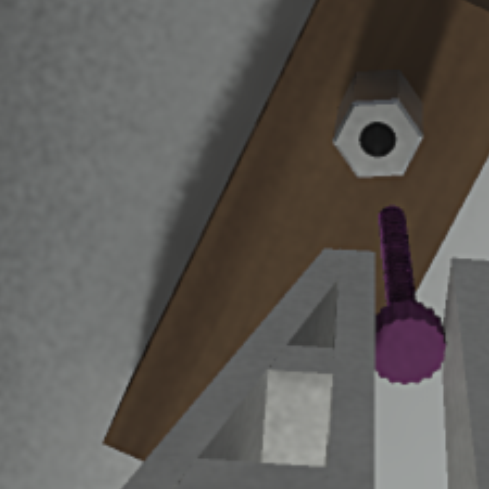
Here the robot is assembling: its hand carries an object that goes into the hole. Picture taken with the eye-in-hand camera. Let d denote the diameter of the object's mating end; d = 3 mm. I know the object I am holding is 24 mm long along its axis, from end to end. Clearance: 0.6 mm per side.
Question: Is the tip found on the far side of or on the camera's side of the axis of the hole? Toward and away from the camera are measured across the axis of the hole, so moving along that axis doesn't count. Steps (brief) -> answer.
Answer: Tip at [391, 216], hole at [377, 139]
Gap along the axis ≈ 7.5 mm
Pushed straight in, it lands at [392, 192]
Its miss has a component of 51.5 px away from the camera
Scale that way ≈ 8.49 px/mm
Offset = 51.5 / 8.49 = 6.1 mm
=> far side
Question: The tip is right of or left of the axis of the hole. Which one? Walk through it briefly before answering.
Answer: Tip at [391, 216], hole at [377, 139]
Gap along the axis ≈ 7.5 mm
Pushed straight in, it lands at [392, 192]
Its miss has a component of 18.1 px right
Scale that way ≈ 8.93 px/mm
Offset = 18.1 / 8.93 = 2.0 mm
=> right
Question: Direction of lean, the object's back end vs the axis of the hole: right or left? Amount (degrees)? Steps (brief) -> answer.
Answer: Tip at [391, 216]
20 mm back along its center line: [404, 328]
If it were straight, that would be at [388, 298]
The difference has a component of 18.3 px right
At about 10.88 px/mm, that's 18.3 / 10.88 = 1.7 mm
Its back end leans asin(1.7 / 20) = 5° that way, so its tip points left
=> right, 5 degrees
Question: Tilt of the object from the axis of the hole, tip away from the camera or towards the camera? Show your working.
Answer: If it were straight, the object would be seen about 22° from end-on
It's seen about 31° from end-on
Its back end leans 31 - 22 = 9° away from the camera, so its tip points towards the camera
=> towards
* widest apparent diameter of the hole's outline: 37 px
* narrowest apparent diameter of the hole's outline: 35 px
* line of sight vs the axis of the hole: 18 degrees
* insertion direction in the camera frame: [0.00, -0.22, 0.98]
